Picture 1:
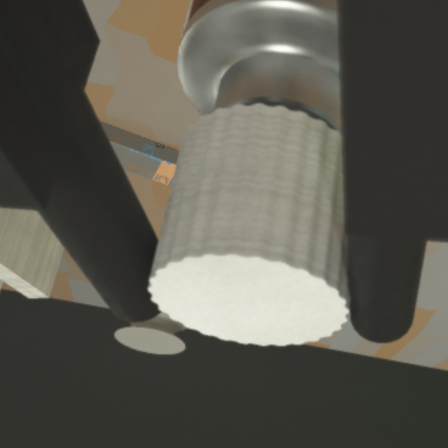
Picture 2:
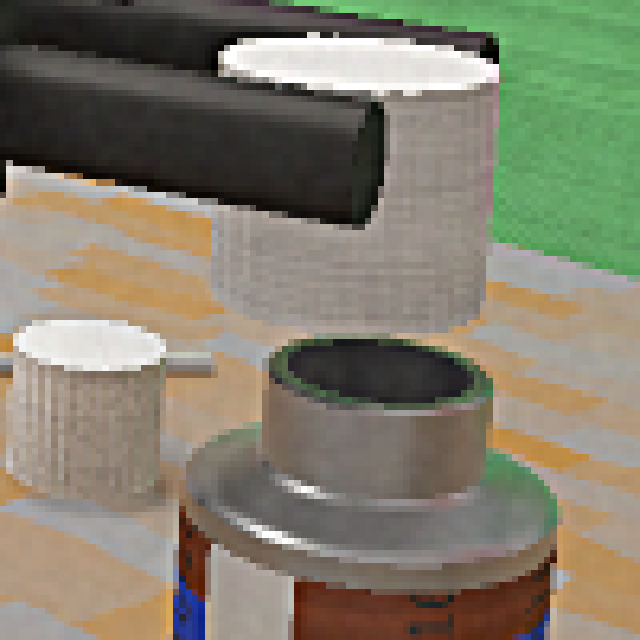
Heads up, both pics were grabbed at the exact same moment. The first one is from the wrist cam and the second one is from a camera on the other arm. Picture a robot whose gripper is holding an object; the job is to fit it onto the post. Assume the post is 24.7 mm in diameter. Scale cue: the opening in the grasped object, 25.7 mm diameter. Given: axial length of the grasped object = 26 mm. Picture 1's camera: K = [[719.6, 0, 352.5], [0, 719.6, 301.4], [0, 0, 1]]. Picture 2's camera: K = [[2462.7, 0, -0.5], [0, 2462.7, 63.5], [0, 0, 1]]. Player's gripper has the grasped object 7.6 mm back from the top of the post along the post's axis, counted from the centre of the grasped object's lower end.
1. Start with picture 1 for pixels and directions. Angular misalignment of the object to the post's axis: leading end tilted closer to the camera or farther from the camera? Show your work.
If it were straight, the object would be seen about 55° from end-on
It's seen about 53° from end-on
Its rear end leans 55 - 53 = 2° closer to the camera, so its leading end points farther from the camera
=> farther

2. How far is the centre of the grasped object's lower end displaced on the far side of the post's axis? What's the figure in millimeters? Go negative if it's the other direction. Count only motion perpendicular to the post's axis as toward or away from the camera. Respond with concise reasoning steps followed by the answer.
Picture 1: leading end at (271, 166), post at (279, 147)
Picture 2: leading end at (345, 295), post at (379, 370)
Let g be the gap along the axis, d the offset away from picture 1's camera, and s the offset to the right in picture 1
s ≈ -0.8 mm
In picture 1 it looks 3.3 mm out along the axis: 0.8 g + 0.6 d = 3.3
In picture 2 it looks -4.4 mm across the axis (right is positive): 0.88 d + 0.48 s = -4.4
Solving: g = 7.5 mm, d = -4.6 mm
=> -4.6
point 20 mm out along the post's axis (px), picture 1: (263, 245)
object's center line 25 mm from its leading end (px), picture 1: (250, 300)
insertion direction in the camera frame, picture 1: [0.09, -0.90, 0.43]
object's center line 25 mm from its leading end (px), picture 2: (359, 70)
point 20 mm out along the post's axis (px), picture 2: (395, 192)
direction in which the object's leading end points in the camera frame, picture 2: [-0.03, 0.98, 0.20]
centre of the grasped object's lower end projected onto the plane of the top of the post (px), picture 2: (339, 361)
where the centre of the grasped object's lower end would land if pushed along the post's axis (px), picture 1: (277, 130)

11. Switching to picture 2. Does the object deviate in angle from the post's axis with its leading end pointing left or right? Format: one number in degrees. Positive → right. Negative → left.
+1

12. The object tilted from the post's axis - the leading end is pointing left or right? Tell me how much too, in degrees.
right, 1 deg
